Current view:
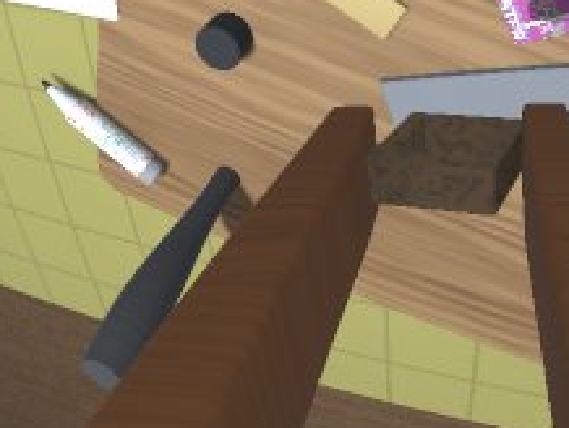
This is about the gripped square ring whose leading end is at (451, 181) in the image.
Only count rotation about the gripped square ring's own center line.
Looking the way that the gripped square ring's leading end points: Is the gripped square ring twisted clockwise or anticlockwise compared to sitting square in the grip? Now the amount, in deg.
clockwise, 15.6°
